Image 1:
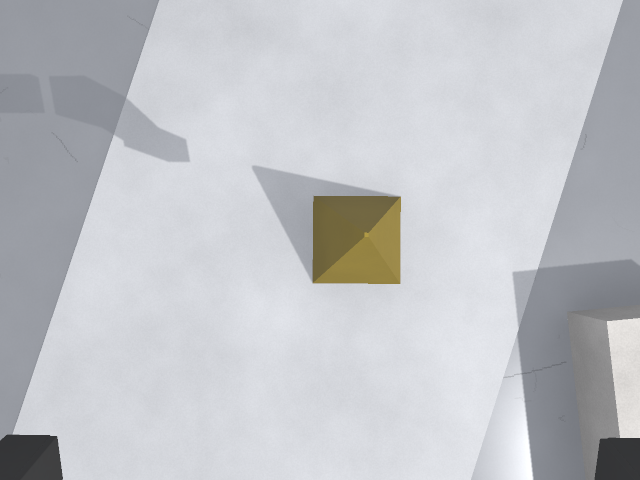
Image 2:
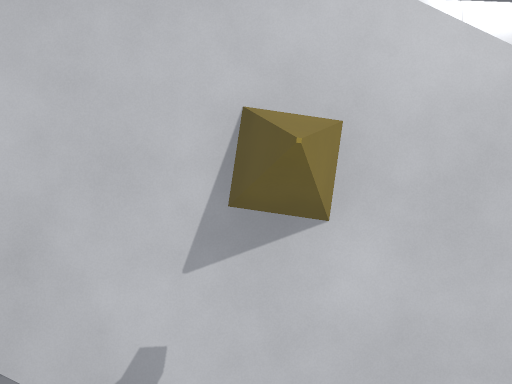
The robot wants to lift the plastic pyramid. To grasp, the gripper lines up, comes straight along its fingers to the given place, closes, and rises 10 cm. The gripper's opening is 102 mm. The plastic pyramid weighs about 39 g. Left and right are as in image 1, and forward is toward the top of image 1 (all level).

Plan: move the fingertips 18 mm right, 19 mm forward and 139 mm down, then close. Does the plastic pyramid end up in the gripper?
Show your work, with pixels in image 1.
Open fingertips: (254, 298) and (480, 299)
Their height above the table: 24 mm
Way in: clear.
Between the pads: nothing. They close 10 mm to the side of it.
Answer: No

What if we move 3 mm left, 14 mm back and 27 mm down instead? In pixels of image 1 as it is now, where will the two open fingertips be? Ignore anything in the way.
(102, 471) and (526, 474)

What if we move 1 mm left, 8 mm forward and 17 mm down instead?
(93, 390) and (549, 391)
